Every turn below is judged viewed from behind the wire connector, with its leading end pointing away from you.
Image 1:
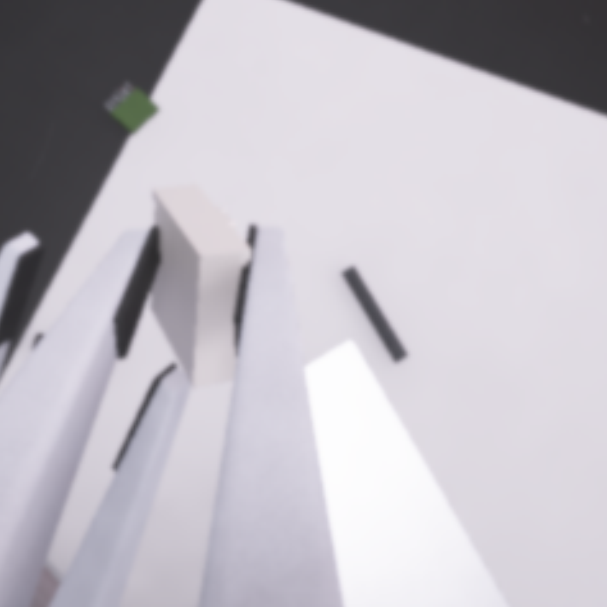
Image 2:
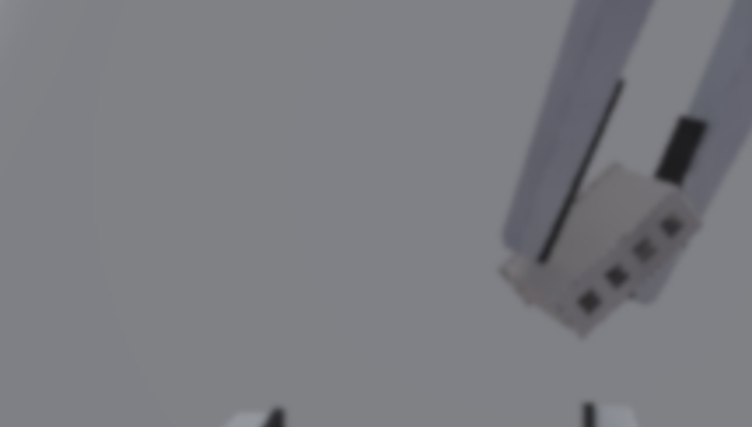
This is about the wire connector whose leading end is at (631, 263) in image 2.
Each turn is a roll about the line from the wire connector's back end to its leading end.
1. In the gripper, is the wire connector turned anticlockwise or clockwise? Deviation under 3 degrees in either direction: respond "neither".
anticlockwise

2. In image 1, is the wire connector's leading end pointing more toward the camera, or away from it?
away
